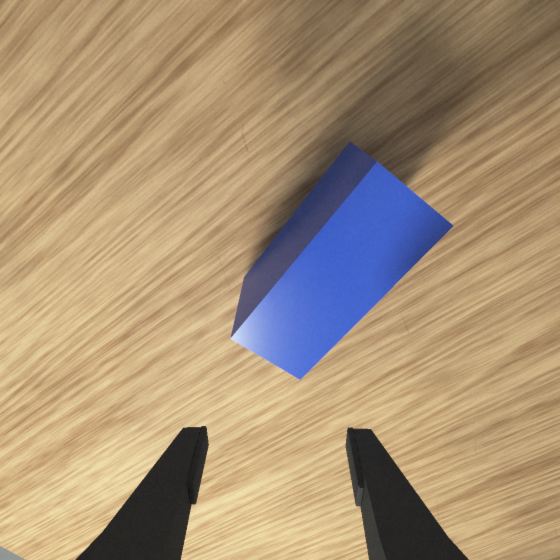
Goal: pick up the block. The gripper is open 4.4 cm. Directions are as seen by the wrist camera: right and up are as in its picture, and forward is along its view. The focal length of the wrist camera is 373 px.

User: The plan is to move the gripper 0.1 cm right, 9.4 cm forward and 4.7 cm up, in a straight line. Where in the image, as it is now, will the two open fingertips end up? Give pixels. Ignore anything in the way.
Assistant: (241, 283) and (318, 284)

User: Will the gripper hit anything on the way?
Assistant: Yes.
